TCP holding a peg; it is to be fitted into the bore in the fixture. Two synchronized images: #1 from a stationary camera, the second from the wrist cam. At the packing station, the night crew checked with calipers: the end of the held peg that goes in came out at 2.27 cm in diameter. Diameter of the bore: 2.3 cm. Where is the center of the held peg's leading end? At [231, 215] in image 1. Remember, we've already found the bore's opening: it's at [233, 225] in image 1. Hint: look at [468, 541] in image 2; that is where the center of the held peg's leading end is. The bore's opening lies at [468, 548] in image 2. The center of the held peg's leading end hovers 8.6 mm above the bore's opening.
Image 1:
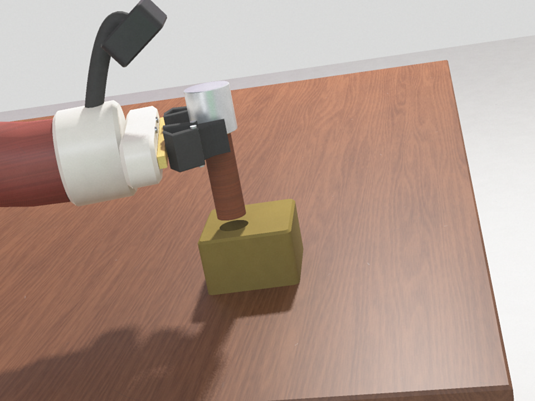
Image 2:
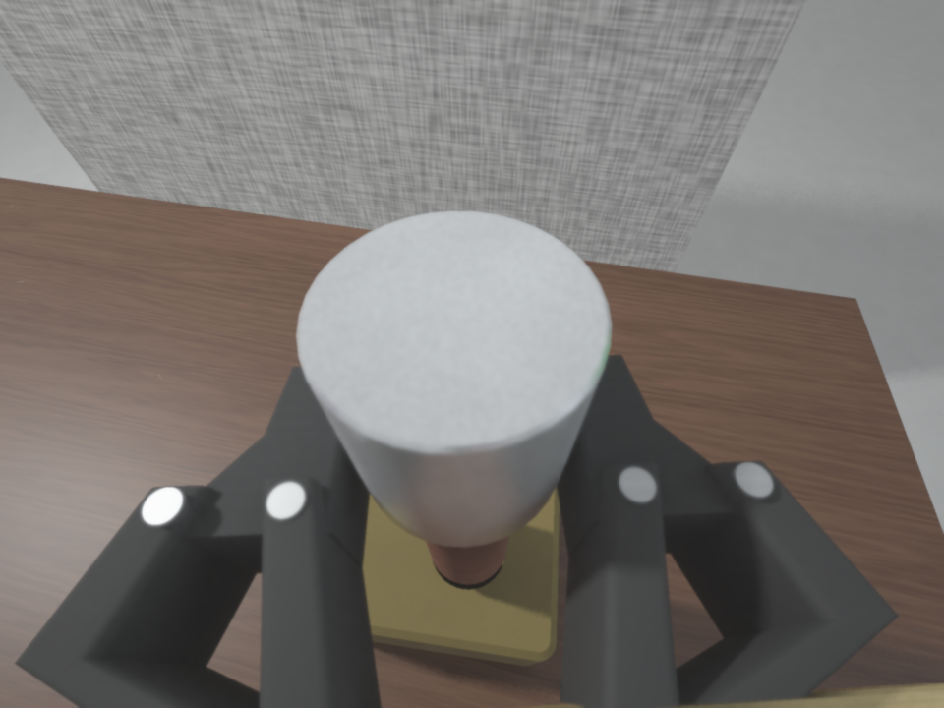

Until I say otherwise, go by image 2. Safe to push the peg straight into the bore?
Yes. It's lined up and straight, so slide it straight in.
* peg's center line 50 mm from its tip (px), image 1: [219, 154]
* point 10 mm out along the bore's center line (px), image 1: [231, 213]
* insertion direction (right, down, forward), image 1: [0.17, 0.93, 0.32]
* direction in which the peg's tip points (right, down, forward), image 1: [0.17, 0.94, 0.31]
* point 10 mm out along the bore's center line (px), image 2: [468, 539]
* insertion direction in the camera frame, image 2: [0.00, 0.58, 0.81]
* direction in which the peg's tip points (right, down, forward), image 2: [0.01, 0.58, 0.81]
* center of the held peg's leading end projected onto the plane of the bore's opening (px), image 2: [468, 548]
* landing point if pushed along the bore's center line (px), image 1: [233, 225]
